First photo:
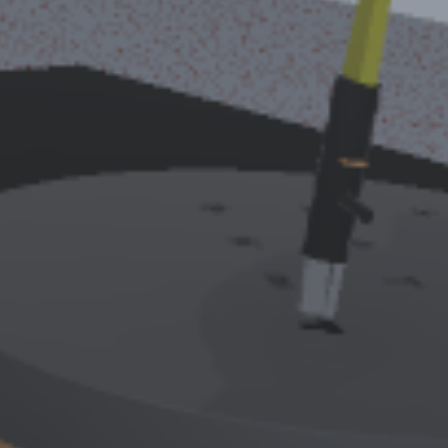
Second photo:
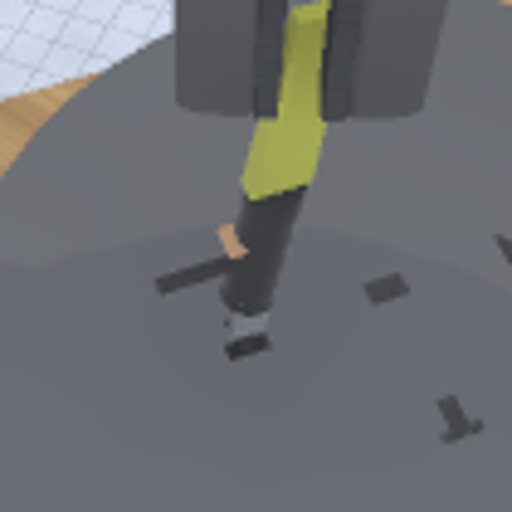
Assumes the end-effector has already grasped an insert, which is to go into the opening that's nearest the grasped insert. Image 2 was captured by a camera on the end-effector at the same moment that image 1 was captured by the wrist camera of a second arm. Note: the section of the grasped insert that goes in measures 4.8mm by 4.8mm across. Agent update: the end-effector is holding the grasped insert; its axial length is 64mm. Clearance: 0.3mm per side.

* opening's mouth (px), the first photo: [319, 326]
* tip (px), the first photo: [313, 311]
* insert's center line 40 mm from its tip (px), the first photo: [365, 43]
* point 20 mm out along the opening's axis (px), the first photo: [333, 195]
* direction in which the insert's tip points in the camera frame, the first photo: [-0.19, 0.95, 0.25]
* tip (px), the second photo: [240, 320]
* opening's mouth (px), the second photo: [242, 336]
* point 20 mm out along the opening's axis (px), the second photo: [253, 253]
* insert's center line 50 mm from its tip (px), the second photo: [297, 101]
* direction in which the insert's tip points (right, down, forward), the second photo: [-0.12, 0.37, 0.92]
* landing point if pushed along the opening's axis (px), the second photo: [239, 329]
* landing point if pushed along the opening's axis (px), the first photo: [311, 326]
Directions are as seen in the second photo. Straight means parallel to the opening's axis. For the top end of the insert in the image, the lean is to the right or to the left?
right
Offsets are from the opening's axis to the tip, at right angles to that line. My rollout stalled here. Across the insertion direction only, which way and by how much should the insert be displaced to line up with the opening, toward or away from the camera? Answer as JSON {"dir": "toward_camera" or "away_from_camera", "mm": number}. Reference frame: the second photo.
{"dir": "toward_camera", "mm": 1}
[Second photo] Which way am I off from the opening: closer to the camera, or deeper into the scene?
Deeper into the scene.
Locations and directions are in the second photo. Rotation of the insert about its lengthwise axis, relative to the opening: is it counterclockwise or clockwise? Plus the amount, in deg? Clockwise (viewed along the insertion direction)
Can't tell exactly from this view: somewhere between 21.0 degrees clockwise and 11.0 degrees counterclockwise. A closer look or another angle would help.
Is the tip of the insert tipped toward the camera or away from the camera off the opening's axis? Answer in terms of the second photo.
away
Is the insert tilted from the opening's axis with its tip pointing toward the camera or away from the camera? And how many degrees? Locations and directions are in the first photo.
toward, 2.6 degrees
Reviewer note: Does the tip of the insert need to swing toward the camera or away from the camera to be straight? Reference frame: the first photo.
The tip needs to swing 2.6° away from the camera.
